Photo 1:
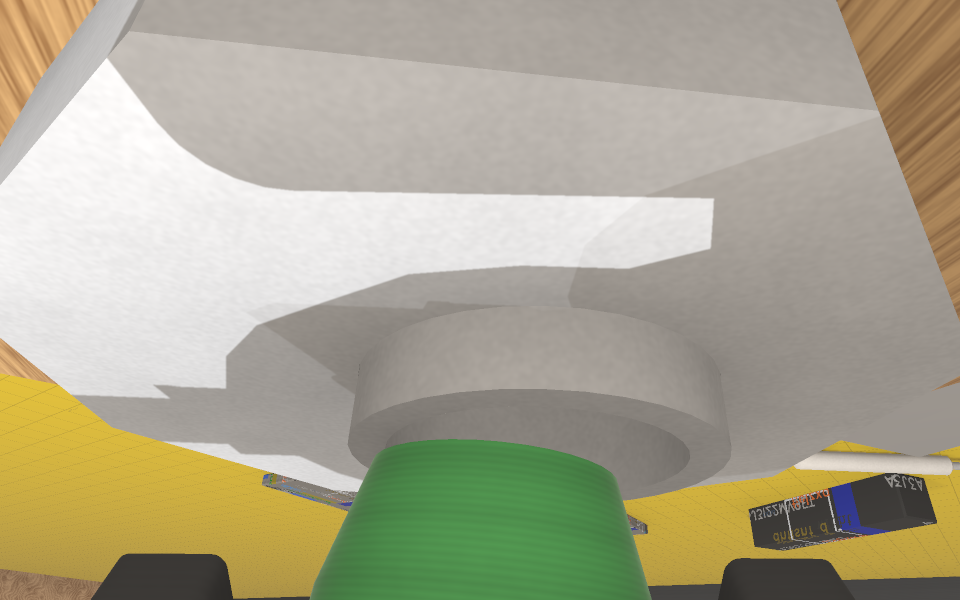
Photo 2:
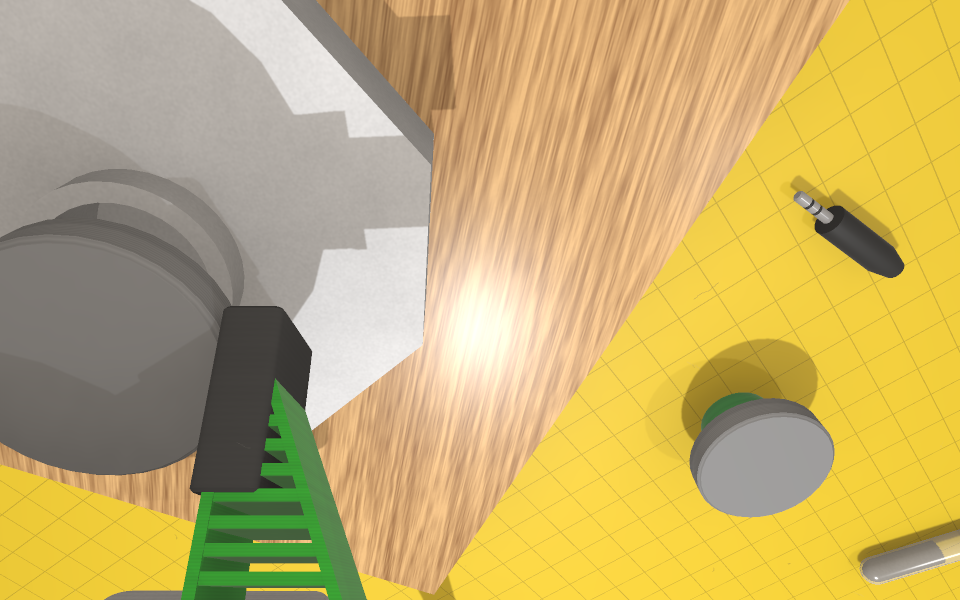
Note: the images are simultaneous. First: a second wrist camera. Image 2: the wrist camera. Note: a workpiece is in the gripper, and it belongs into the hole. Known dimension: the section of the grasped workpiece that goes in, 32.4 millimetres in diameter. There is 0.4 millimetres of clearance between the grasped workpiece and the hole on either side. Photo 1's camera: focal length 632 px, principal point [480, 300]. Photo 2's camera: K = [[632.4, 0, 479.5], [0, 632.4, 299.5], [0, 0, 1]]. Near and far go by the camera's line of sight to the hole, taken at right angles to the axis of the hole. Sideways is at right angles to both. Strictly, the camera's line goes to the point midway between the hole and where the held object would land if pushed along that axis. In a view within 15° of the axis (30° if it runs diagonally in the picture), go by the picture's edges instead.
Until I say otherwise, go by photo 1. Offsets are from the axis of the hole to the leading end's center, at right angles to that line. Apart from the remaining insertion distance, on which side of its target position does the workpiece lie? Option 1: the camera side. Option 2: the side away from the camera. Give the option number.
1

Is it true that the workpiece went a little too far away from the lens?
No

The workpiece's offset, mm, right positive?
-4.4 mm

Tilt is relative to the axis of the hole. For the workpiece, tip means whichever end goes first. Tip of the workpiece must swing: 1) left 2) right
1
